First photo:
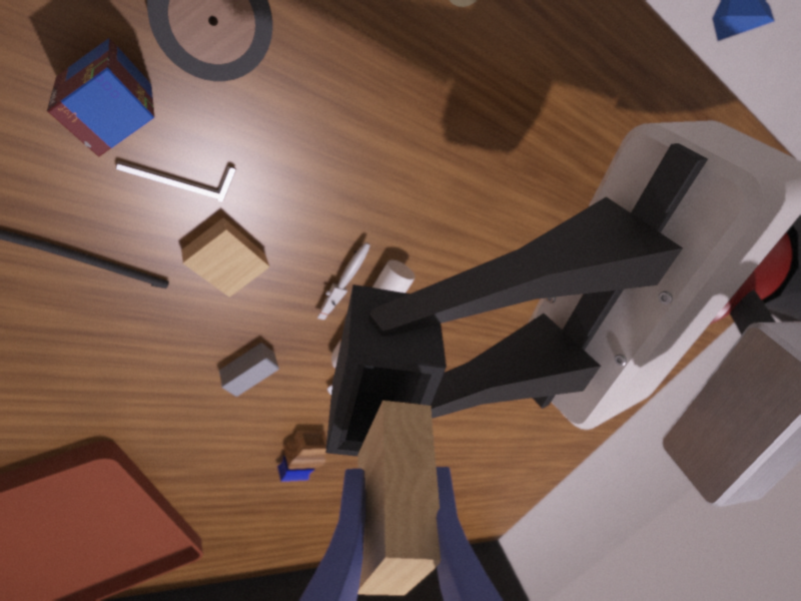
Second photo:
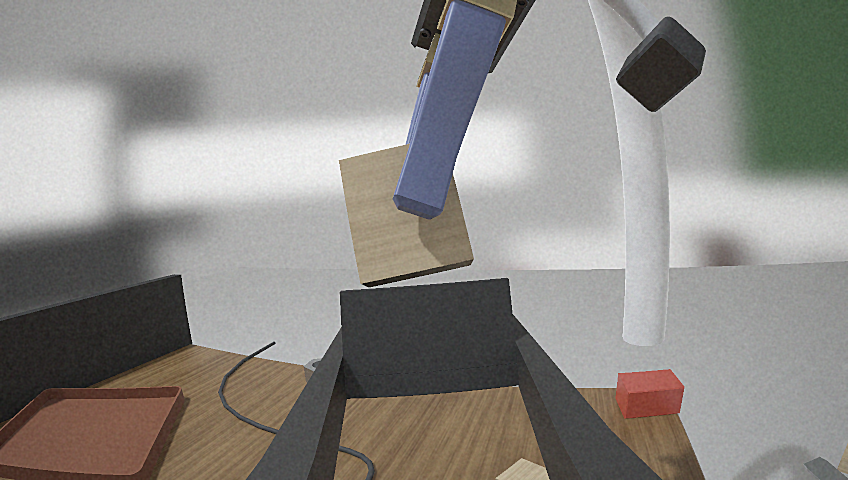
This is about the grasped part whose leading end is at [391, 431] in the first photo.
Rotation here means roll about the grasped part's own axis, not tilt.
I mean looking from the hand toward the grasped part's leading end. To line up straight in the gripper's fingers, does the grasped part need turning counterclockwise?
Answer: Yes
